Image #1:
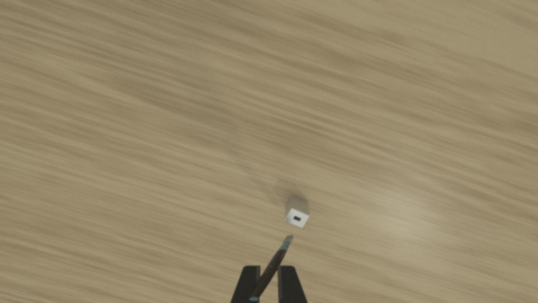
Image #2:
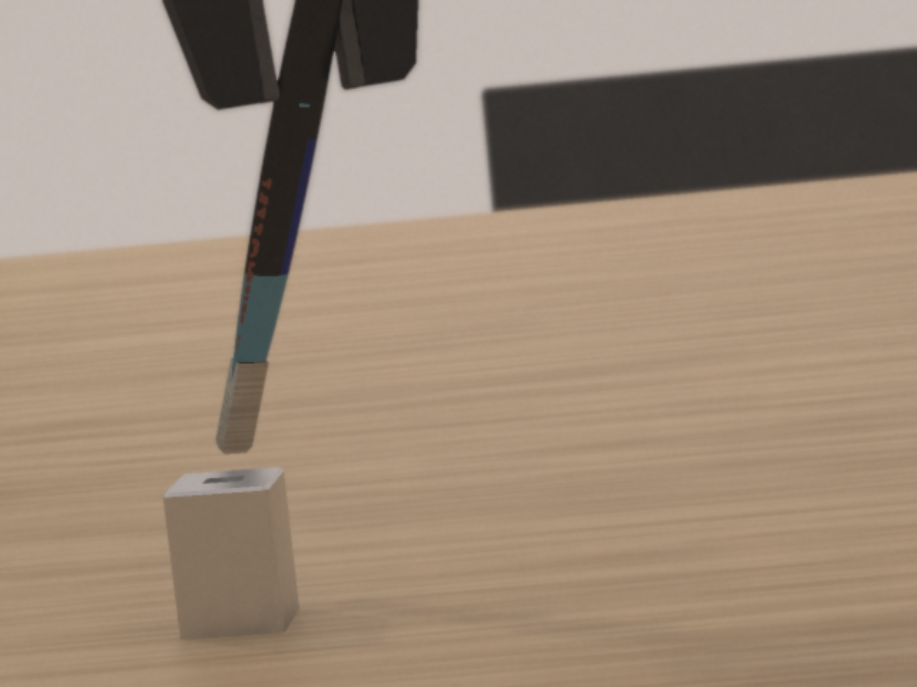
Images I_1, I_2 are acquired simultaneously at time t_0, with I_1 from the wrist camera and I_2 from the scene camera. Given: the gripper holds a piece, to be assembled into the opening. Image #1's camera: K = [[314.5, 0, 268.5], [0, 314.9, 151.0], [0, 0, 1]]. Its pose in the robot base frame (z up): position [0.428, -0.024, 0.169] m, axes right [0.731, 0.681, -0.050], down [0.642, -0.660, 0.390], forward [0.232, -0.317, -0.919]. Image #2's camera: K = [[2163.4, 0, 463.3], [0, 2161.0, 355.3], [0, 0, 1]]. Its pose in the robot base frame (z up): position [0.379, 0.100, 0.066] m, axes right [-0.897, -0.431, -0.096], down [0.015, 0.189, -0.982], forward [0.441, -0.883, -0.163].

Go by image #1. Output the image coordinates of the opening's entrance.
[297, 218]
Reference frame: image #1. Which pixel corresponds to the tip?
[290, 236]
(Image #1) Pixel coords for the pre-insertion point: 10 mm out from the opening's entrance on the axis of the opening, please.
[297, 229]
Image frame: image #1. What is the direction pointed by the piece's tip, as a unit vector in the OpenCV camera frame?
[0.27, -0.09, 0.96]
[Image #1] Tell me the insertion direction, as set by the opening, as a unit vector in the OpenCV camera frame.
[0.05, -0.39, 0.92]
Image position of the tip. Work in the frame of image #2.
[232, 450]
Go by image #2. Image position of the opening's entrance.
[223, 479]
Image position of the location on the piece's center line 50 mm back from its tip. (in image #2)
[312, 35]
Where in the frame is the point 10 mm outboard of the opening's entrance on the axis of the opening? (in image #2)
[213, 390]
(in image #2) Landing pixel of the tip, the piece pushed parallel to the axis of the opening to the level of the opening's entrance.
[233, 455]
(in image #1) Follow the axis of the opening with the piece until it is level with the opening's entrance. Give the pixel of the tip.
[290, 235]
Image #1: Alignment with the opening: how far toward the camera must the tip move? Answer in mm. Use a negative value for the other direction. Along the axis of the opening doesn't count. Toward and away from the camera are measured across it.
12.1
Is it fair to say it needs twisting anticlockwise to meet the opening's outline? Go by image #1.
No
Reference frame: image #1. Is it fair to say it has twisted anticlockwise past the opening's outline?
Yes
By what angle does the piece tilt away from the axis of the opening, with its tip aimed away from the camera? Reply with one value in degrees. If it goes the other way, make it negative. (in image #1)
18.3
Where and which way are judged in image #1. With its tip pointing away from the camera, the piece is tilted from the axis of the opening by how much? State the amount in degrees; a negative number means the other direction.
18.3
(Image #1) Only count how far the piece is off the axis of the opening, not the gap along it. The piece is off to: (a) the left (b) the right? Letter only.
a
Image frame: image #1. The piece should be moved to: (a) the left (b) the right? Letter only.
b
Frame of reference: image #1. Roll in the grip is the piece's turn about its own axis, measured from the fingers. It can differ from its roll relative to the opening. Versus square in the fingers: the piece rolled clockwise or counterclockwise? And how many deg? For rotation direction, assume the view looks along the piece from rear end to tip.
Can't tell exactly from this view: somewhere between 14.0° clockwise and 18.0° counterclockwise. A closer look or another angle would help.
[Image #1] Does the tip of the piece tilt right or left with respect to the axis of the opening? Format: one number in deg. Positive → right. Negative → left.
11.8
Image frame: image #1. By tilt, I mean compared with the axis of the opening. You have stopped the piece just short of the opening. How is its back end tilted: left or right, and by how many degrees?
Left, 11.8°
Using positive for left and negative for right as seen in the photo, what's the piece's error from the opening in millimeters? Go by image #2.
-1.4 mm
